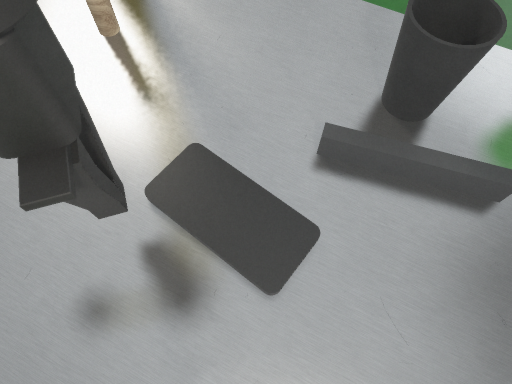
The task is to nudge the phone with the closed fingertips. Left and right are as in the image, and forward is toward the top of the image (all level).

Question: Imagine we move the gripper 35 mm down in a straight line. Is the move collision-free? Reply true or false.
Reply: true
